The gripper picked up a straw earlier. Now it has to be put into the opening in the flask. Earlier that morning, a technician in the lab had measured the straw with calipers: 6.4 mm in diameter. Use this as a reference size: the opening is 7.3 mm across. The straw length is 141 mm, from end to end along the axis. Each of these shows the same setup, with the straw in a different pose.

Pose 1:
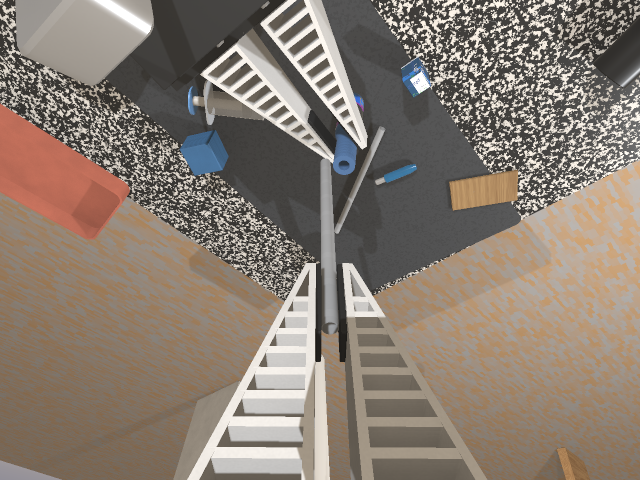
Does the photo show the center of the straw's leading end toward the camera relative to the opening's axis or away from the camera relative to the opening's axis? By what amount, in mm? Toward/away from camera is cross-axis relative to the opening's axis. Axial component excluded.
Toward, 1.4 mm
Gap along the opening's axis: 2.8 mm

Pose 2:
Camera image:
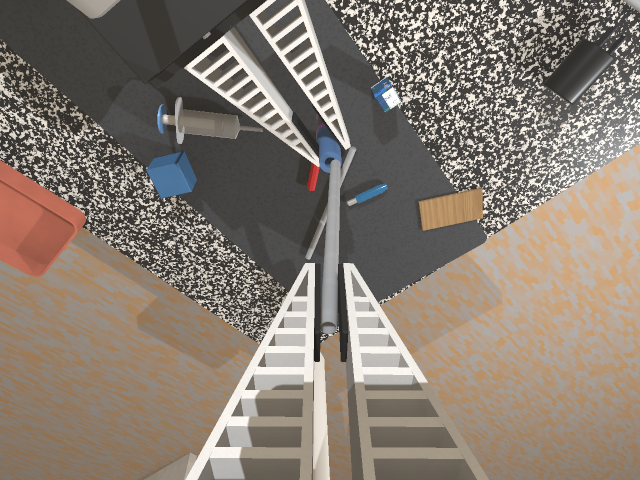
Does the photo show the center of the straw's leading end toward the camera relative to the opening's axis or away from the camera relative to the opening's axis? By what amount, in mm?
Away, 1.1 mm
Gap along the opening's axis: 0.6 mm
